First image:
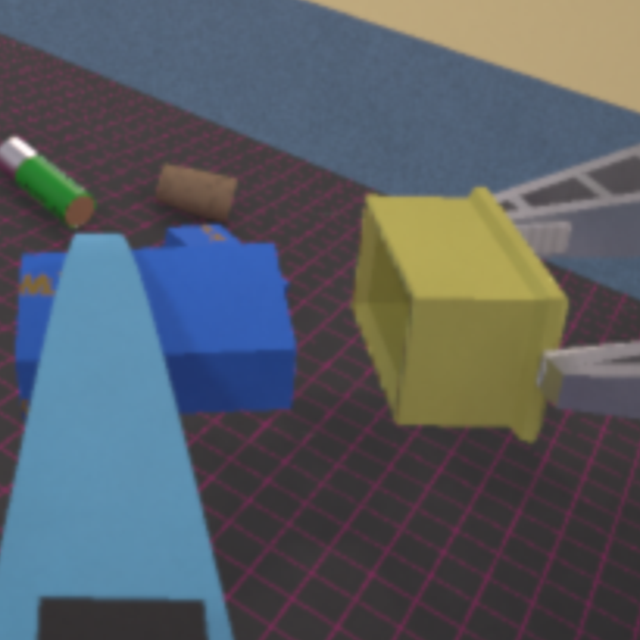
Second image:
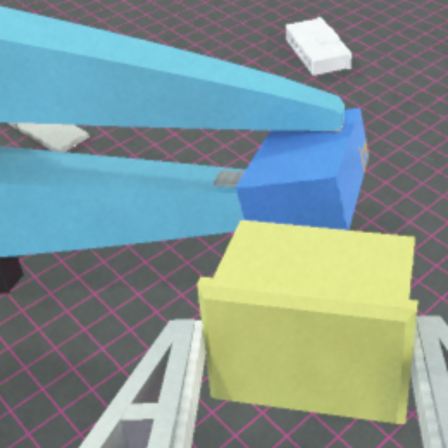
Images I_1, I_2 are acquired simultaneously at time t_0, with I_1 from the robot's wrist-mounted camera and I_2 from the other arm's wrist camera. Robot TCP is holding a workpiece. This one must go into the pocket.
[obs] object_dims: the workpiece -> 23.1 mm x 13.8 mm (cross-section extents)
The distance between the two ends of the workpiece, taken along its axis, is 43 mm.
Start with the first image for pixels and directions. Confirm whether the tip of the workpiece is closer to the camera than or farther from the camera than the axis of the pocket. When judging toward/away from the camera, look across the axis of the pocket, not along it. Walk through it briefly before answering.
The first image: tip at [282, 323], pocket at [379, 303]
The second image: tip at [291, 210], pocket at [326, 277]
Let g be the gap along the axis, d the offset away from the first image's camera, and s the offset downward in the first image
s ≈ 3.6 mm
In the first image it looks 15.3 mm out along the axis: 0.97 g + 0.26 d = 15.3
In the second image it looks -11.2 mm across the axis (right is positive): 0.92 d - 0.38 s = -11.2
Solving: g = 18.6 mm, d = -10.7 mm
Answer: closer
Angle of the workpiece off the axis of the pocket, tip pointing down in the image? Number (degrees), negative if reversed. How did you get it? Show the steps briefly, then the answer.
Tip at [282, 323]
30 mm back along its center line: [98, 331]
If it were straight, that would be at [98, 319]
The difference has a component of 12.4 px down in the image
At about 6.3 px/mm, that's 12.4 / 6.3 = 2.0 mm
Its back end leans asin(2.0 / 30) = 4° that way, so its tip points up in the image
Answer: -4
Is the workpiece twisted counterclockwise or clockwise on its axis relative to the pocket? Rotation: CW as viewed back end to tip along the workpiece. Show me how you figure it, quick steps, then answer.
Across its tip, its midline runs from [272, 272] to [294, 379]
Matched to the pocket, that would run from [272, 284] to [294, 367]
So it's rolled about 13° clockwise
Answer: clockwise
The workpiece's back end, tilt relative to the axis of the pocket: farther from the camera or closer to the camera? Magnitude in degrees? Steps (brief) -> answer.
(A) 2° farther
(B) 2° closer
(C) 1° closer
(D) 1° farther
If it were straight, the workpiece would be seen about 80° from end-on
It's seen about 82° from end-on
Its back end leans 82 - 80 = 2° farther from the camera, so its tip points closer to the camera
Answer: A
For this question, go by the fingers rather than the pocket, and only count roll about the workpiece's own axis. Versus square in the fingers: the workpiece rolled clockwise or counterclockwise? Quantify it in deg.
clockwise, 11°
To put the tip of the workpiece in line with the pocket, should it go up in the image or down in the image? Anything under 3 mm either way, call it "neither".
up
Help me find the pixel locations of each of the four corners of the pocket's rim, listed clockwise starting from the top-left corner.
[367, 222], [405, 304], [392, 392], [356, 302]
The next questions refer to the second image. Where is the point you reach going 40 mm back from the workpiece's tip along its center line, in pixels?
[321, 140]
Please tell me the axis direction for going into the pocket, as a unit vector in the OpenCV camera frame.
[-0.17, 0.54, -0.82]
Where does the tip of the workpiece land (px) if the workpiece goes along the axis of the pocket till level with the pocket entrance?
[272, 260]
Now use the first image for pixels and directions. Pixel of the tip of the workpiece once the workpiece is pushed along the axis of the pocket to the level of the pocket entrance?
[397, 325]
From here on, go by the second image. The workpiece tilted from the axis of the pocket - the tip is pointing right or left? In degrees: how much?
left, 1°
